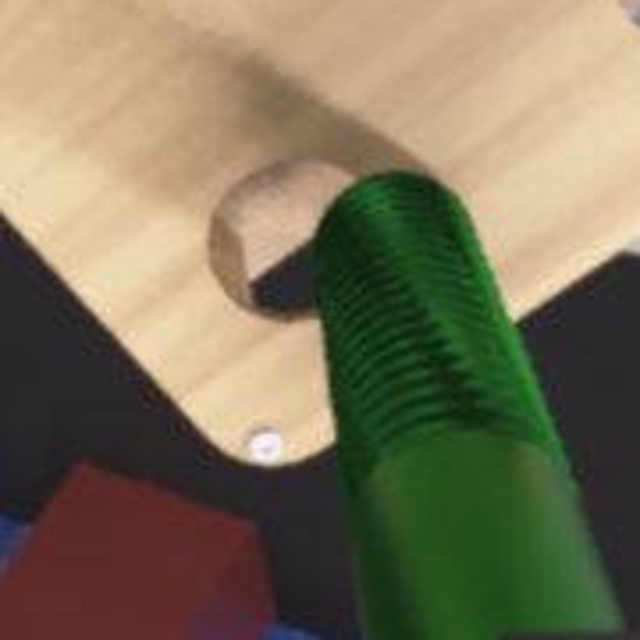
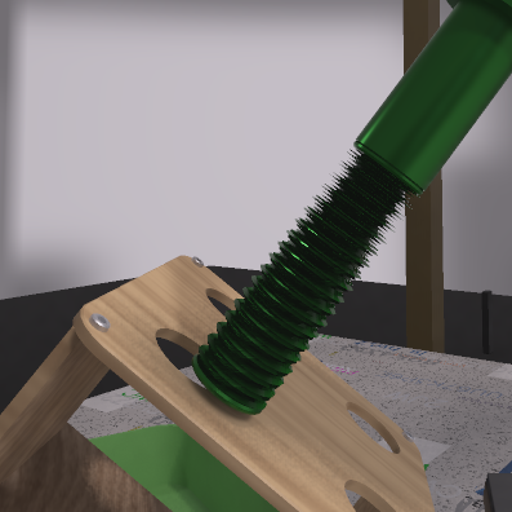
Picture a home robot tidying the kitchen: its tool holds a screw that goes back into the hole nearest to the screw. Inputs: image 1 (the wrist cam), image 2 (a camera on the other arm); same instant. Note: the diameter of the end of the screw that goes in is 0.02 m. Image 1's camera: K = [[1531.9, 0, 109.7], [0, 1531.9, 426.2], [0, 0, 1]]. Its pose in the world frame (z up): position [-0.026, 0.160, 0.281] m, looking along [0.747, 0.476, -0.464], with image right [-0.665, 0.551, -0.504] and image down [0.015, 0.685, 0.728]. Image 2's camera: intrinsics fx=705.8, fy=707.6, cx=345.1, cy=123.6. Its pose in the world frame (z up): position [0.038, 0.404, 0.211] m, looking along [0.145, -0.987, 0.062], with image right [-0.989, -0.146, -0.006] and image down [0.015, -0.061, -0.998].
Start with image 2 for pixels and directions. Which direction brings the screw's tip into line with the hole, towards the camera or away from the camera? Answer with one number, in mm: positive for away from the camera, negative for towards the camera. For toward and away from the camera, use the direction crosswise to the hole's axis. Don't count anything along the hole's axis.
6

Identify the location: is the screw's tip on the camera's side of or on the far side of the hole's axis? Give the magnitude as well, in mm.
6 mm to the camera's side
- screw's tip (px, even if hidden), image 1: (391, 245)
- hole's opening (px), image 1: (294, 243)
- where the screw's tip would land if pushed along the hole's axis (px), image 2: (218, 394)

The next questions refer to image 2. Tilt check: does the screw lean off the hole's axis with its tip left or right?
right

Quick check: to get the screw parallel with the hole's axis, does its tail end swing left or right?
right
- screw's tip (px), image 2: (225, 386)
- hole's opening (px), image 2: (193, 359)
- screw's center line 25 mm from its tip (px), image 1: (416, 340)
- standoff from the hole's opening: 2 mm
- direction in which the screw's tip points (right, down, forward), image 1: [0.06, -0.51, 0.86]
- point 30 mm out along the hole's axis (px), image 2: (275, 256)
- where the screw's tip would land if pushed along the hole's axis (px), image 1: (389, 237)

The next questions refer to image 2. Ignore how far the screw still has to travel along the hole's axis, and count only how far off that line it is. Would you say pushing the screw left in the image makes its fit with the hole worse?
No
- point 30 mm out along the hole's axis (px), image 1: (318, 355)

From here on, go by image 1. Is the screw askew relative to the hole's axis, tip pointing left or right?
right

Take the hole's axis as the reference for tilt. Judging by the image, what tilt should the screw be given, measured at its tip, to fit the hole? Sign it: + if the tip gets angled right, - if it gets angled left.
-2°
